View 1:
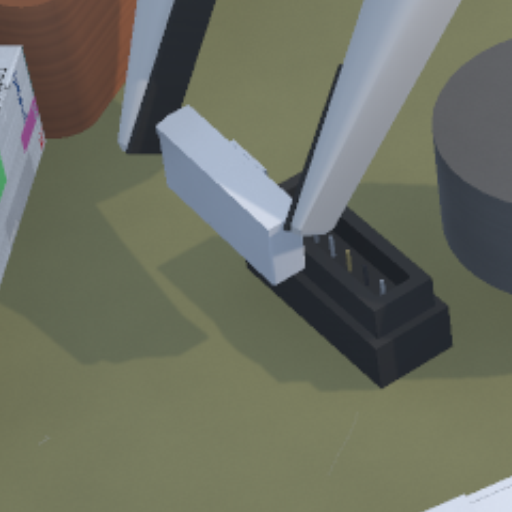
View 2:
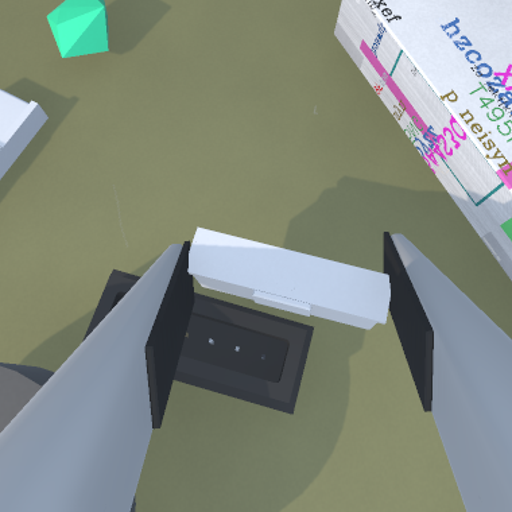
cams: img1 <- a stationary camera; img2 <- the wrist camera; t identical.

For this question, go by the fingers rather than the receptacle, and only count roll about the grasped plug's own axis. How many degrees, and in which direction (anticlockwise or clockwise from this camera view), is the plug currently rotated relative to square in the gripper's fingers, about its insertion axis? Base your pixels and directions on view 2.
17°, clockwise
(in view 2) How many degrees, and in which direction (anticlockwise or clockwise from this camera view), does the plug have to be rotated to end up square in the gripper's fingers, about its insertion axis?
17°, anticlockwise
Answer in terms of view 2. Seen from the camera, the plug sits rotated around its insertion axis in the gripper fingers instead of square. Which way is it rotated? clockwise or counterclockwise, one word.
clockwise
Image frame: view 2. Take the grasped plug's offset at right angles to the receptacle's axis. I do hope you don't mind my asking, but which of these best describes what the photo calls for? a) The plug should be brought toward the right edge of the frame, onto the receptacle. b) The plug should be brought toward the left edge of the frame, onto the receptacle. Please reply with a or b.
b
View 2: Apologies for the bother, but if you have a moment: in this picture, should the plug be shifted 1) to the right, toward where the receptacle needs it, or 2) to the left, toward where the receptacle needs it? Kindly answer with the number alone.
2
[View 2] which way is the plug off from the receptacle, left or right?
right
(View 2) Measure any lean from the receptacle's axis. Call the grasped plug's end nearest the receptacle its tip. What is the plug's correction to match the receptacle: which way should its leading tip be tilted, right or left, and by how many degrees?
Left, 4 degrees
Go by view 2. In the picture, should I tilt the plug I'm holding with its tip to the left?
Yes
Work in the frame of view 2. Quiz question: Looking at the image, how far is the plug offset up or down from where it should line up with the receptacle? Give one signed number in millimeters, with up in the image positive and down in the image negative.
+10.0 mm
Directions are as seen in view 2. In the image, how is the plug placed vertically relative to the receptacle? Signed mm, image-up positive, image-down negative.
+10.0 mm
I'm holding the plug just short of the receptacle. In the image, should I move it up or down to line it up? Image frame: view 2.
down
